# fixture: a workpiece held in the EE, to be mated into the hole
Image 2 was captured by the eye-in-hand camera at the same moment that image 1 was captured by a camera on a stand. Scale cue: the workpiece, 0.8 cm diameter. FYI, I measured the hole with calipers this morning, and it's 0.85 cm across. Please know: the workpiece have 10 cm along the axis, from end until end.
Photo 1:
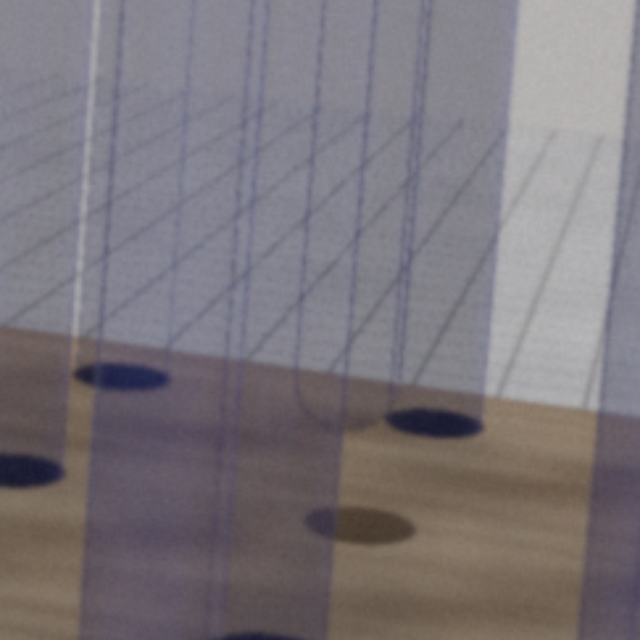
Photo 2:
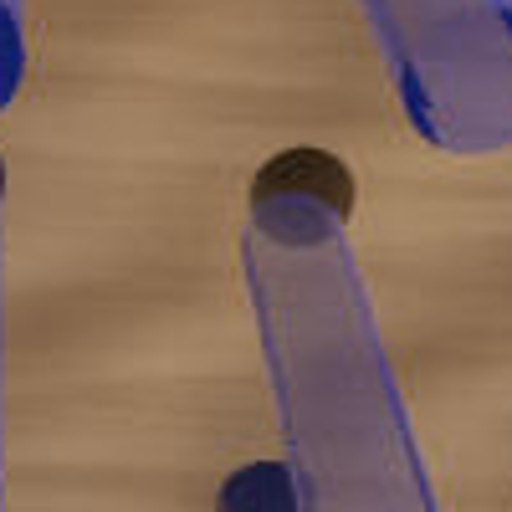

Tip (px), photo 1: (343,429)
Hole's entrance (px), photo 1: (359,525)
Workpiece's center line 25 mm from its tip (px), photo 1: (369,101)
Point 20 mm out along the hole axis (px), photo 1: (381,265)
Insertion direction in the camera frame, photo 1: [-0.08, 0.99, 0.14]
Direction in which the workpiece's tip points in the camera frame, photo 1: [-0.08, 0.99, 0.14]
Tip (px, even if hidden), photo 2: (287,227)
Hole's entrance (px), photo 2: (301,198)
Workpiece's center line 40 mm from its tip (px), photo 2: (356,471)
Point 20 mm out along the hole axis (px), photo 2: (332,299)
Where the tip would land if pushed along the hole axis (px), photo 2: (278,193)
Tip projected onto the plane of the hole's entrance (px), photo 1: (336,520)
